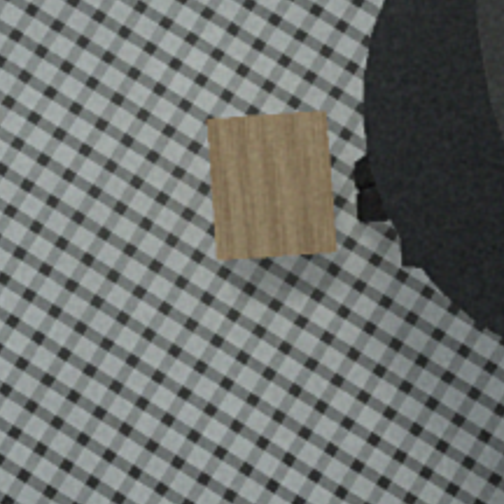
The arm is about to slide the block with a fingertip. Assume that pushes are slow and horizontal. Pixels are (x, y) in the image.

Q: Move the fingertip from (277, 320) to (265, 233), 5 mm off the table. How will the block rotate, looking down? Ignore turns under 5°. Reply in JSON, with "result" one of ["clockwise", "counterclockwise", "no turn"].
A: {"result": "no turn"}
